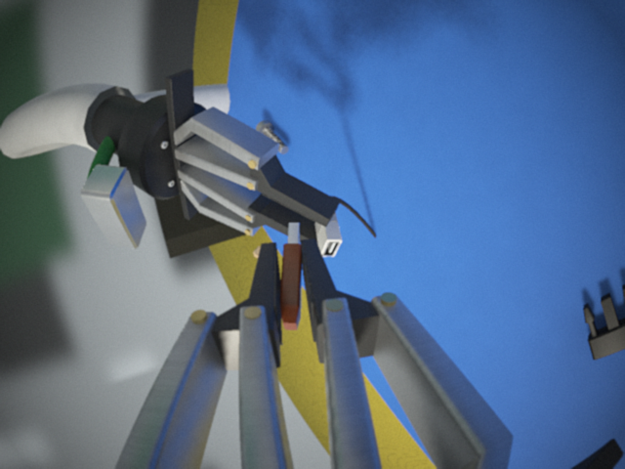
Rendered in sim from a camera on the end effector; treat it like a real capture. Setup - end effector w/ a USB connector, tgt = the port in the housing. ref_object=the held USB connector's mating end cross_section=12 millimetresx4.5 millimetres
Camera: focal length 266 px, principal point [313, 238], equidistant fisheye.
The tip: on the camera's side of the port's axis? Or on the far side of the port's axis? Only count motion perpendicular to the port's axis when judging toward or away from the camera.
Camera's side
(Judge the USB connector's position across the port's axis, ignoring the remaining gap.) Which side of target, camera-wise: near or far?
Near.
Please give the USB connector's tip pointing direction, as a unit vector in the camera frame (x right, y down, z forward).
[0.00, -0.85, 0.53]
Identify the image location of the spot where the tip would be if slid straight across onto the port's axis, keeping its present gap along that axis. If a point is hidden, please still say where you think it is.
[332, 257]
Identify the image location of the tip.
[294, 230]
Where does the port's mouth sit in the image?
[330, 249]
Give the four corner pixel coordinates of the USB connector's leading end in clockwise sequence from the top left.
[288, 222], [299, 222], [299, 237], [290, 237]
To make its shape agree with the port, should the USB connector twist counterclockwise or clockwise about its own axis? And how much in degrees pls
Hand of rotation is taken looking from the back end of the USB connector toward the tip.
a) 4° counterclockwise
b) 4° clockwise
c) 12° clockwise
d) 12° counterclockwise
c
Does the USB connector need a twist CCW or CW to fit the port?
It needs a 12° twist CW.
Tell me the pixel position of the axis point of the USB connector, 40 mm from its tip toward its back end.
[290, 316]
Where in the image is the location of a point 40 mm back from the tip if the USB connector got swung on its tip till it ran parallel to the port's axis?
[303, 314]
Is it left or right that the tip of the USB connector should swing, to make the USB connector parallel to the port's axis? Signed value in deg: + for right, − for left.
-8
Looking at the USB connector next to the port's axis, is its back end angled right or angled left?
Left
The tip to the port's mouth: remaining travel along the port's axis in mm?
5.2 mm
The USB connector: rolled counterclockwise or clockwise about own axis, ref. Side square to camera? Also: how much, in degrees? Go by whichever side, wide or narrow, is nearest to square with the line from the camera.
Counterclockwise, 4°
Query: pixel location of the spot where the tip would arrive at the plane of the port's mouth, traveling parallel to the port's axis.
[293, 221]
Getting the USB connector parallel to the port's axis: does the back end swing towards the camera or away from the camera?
Towards
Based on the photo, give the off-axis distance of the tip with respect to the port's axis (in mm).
32.9 mm
